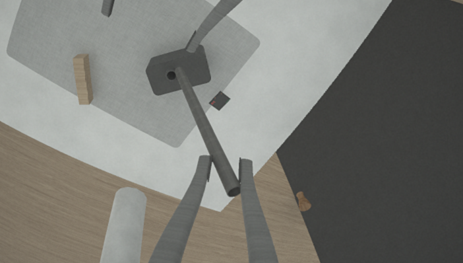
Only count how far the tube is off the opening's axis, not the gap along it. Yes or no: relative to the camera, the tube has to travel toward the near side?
No
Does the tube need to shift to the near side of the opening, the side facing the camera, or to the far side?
far
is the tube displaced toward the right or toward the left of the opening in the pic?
toward the right
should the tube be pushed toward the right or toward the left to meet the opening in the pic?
toward the left
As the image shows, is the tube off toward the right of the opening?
Yes
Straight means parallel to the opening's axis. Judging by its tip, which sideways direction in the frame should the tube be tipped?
Right
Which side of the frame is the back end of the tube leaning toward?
Right
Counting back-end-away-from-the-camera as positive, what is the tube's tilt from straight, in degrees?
3 degrees
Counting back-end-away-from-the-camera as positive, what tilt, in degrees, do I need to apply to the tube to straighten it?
-3 degrees
